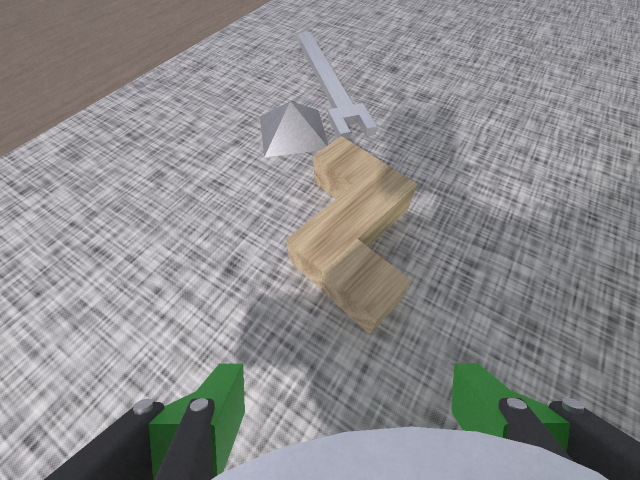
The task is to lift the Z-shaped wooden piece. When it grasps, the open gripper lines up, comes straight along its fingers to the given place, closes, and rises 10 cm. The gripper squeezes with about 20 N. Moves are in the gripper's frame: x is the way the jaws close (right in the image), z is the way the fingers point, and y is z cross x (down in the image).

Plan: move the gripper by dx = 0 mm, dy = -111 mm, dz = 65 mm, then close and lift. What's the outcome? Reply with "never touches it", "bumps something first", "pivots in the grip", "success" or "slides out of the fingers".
never touches it

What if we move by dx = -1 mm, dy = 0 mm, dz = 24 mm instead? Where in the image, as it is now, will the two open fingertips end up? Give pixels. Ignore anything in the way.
(256, 355) and (427, 355)

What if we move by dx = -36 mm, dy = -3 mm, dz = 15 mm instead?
(165, 360) and (349, 360)
